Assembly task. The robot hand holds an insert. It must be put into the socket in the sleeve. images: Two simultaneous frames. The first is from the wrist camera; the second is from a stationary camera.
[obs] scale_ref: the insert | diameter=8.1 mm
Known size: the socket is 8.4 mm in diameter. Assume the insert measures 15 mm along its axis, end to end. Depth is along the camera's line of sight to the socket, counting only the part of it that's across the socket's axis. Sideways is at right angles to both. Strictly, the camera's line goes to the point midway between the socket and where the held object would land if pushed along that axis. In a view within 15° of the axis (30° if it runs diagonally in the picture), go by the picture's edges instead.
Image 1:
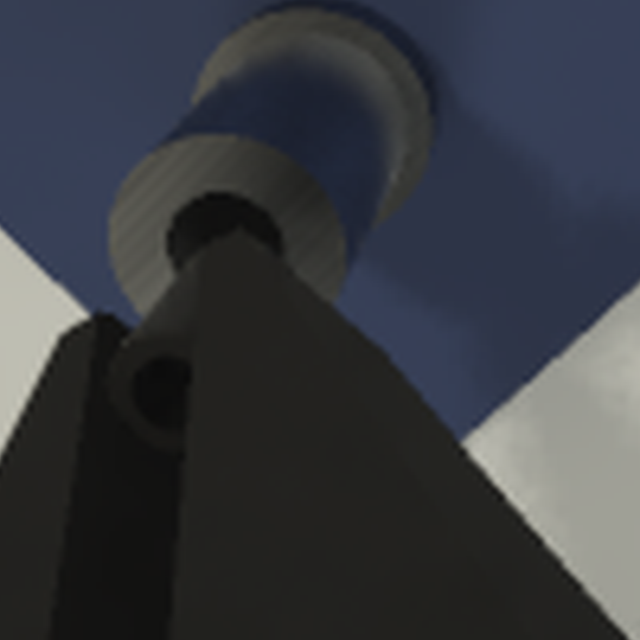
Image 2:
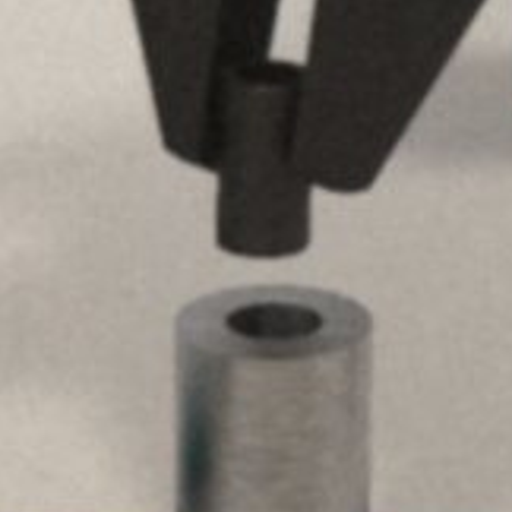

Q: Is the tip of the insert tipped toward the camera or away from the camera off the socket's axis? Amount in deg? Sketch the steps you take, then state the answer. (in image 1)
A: If it were straight, the insert would be seen about 27° from end-on
It's seen about 28° from end-on
Its back end leans 28 - 27 = 1° away from the camera, so its tip points toward the camera
So: toward, 1 degree

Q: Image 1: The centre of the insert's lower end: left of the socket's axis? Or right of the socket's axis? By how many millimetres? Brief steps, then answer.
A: Tip at [241, 294], socket at [225, 248]
Gap along the axis ≈ 6.2 mm
Pushed straight in, it lands at [262, 260]
Its miss has a component of 37.6 px right
Scale that way ≈ 14.6 px/mm
Offset = 37.6 / 14.6 = 2.6 mm
So: right, 2.6 mm
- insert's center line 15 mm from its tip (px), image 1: [173, 394]
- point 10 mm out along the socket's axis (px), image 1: [185, 304]
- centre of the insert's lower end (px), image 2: [262, 241]
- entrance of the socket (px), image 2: [273, 321]
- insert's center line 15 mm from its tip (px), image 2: [267, 73]
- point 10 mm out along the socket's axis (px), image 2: [274, 209]
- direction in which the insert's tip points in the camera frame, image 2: [-0.05, 0.96, 0.29]
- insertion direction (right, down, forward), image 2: [-0.03, 0.96, 0.28]
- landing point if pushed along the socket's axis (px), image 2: [262, 309]
